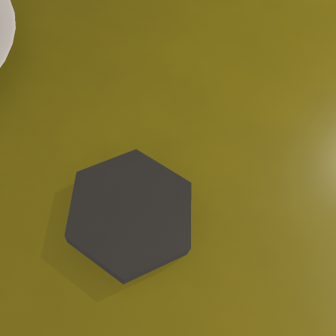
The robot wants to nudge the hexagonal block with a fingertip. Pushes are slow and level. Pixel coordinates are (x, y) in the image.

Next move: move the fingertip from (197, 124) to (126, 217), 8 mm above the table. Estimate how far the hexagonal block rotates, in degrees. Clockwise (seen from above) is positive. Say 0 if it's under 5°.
0
